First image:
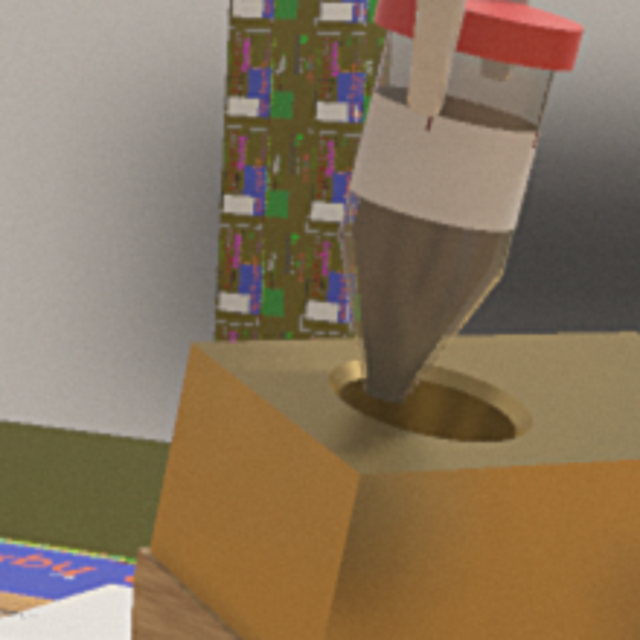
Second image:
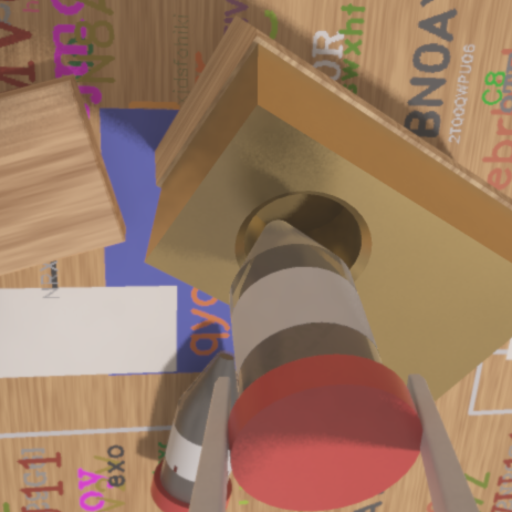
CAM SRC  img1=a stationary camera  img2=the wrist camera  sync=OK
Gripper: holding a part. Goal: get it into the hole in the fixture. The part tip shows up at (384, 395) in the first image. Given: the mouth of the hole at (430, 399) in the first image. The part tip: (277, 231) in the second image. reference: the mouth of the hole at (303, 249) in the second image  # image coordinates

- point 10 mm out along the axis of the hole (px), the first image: (444, 336)
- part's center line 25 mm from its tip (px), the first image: (425, 231)
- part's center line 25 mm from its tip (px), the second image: (294, 305)
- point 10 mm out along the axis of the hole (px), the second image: (305, 277)
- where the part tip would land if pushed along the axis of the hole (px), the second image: (277, 230)
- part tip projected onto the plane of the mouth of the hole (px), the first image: (383, 398)

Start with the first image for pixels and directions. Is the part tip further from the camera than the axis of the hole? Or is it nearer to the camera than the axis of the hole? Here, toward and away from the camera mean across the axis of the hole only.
nearer

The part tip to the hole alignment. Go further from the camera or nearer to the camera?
further

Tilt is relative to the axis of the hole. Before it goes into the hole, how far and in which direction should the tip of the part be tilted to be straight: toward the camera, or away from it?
6° away from the camera

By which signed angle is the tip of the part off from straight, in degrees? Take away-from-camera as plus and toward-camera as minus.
-6°

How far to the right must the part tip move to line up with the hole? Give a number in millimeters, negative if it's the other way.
7

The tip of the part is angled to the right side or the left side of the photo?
It is angled to the left side.

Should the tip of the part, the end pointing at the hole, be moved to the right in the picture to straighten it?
Yes
